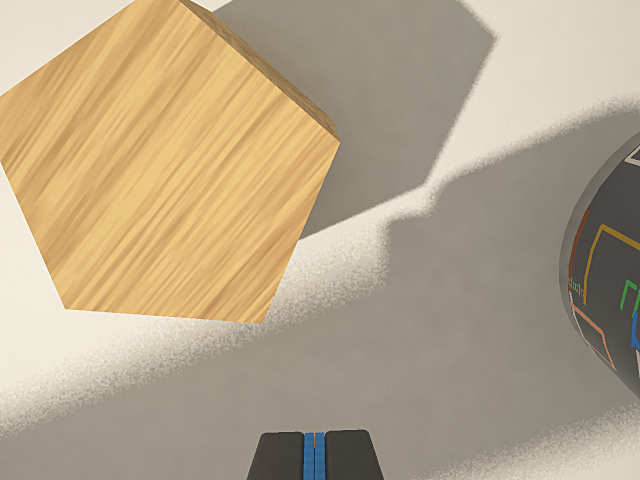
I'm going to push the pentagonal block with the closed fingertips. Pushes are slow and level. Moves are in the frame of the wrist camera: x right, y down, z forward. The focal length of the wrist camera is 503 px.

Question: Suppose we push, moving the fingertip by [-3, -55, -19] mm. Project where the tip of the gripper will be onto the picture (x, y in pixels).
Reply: [296, 179]

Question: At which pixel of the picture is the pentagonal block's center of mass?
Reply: [190, 163]

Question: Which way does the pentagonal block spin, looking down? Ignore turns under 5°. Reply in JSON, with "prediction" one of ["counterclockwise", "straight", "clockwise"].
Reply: {"prediction": "counterclockwise"}

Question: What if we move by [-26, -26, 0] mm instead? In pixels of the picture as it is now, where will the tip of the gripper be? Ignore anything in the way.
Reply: [189, 334]
